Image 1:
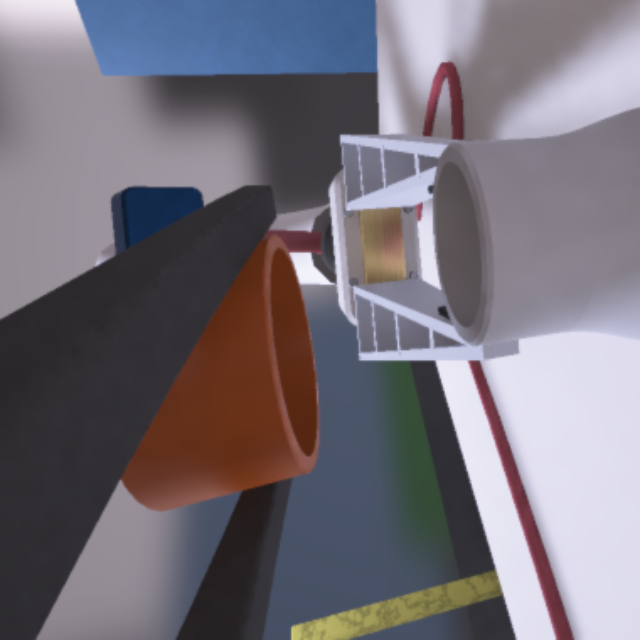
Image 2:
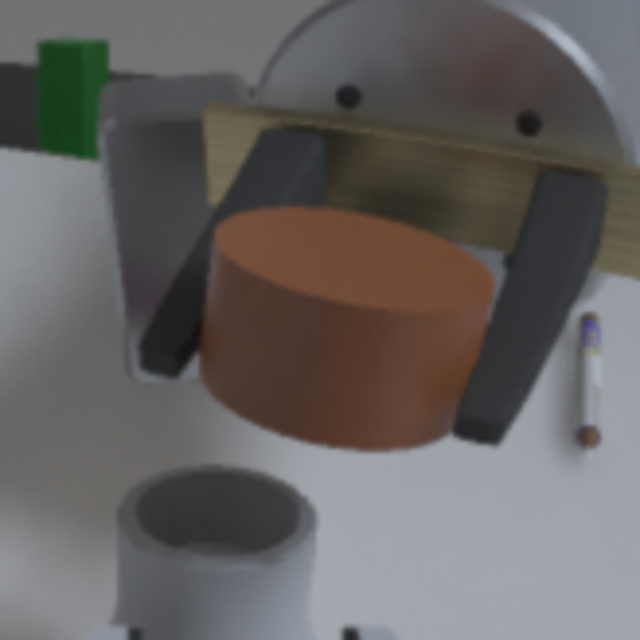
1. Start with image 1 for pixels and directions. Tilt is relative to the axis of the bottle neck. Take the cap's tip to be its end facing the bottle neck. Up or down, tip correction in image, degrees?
Down 4°

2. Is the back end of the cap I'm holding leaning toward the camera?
No.

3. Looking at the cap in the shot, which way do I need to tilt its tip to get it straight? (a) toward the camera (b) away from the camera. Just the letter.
b

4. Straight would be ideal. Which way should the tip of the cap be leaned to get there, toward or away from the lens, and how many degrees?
Away from the lens, 3°

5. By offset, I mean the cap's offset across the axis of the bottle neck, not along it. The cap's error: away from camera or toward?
Away from the camera.

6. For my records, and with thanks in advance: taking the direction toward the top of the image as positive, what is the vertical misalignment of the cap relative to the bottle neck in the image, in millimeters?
-13.8 mm
